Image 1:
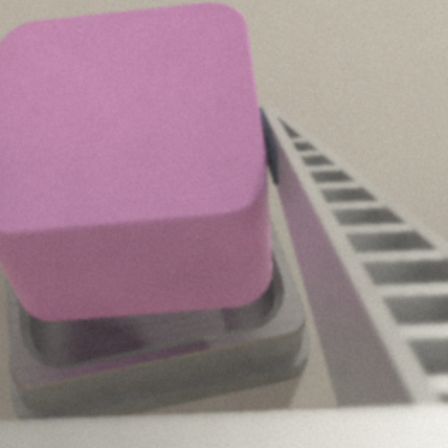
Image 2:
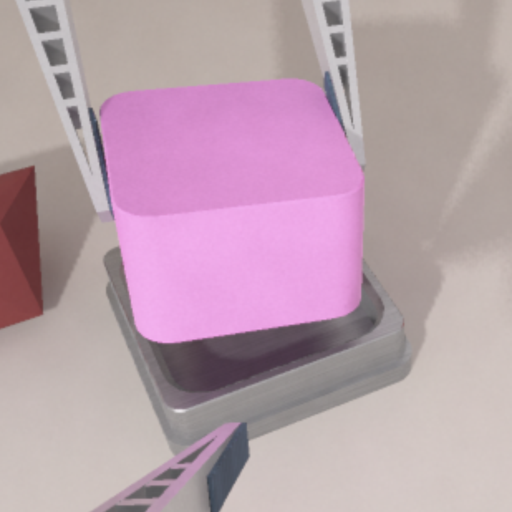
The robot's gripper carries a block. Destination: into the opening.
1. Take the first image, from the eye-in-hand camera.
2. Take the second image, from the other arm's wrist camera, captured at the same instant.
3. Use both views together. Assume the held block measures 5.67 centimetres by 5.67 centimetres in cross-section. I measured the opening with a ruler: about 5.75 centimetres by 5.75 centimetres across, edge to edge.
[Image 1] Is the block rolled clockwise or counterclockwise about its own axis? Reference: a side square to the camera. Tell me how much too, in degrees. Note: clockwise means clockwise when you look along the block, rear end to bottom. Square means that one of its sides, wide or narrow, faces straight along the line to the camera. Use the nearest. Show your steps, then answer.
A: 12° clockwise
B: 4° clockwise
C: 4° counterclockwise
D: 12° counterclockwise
Across its bottom, its midline runs from (28, 212) to (262, 192)
Square to the camera, that would run from (28, 233) to (256, 171)
So it's rolled about 12° clockwise
Answer: A

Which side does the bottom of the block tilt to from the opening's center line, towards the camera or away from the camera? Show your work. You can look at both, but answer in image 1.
If it were straight, the block would be seen about 37° from end-on
It's seen about 34° from end-on
Its rear end leans 37 - 34 = 3° towards the camera, so its bottom points away from the camera
Answer: away

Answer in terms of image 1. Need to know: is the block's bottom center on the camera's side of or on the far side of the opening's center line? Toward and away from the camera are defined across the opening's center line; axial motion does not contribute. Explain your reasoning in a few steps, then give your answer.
Image 1: bottom at (143, 202), opening at (139, 233)
Image 2: bottom at (238, 261), opening at (249, 287)
Let g be the gap along the axis, d the offset away from image 1's camera, and s the offset to the right in image 1
s ≈ 1.9 mm
In image 1 it looks 7.2 mm out along the axis: 0.57 g + 0.82 d - 0.01 s = 7.2
In image 2 it looks 7.3 mm out along the axis: 0.72 g - 0.69 d - 0.1 s = 7.3
Solving: g = 11.3 mm, d = 0.9 mm
Answer: far side

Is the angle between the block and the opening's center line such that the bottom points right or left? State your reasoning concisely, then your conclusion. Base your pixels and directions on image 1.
Bottom at (143, 202)
30 mm back along its center line: (123, 125)
If it were straight, that would be at (135, 116)
The difference has a component of 12.3 px left
At about 4.71 px/mm, that's 12.3 / 4.71 = 2.6 mm
Its rear end leans asin(2.6 / 30) = 5° that way, so its bottom points right
Answer: right

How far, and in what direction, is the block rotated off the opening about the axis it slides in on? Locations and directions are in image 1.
10 degrees clockwise

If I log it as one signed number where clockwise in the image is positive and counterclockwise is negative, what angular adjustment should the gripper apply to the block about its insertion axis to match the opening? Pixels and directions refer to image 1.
-10°
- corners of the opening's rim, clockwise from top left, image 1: (17, 166), (223, 130), (286, 315), (31, 367)
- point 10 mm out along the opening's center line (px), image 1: (136, 209)
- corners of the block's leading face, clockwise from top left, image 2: (119, 213), (318, 191), (368, 314), (139, 349)
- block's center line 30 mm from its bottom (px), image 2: (230, 165)
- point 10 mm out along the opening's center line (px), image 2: (245, 261)
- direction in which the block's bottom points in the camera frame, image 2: [-0.08, 0.72, 0.69]
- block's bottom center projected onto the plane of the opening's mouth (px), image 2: (244, 291)
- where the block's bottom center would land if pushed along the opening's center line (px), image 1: (146, 230)

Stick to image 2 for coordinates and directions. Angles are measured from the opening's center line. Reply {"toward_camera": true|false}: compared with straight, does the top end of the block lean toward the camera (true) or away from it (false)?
{"toward_camera": false}

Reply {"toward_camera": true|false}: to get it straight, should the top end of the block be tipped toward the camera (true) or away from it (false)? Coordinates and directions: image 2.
{"toward_camera": true}
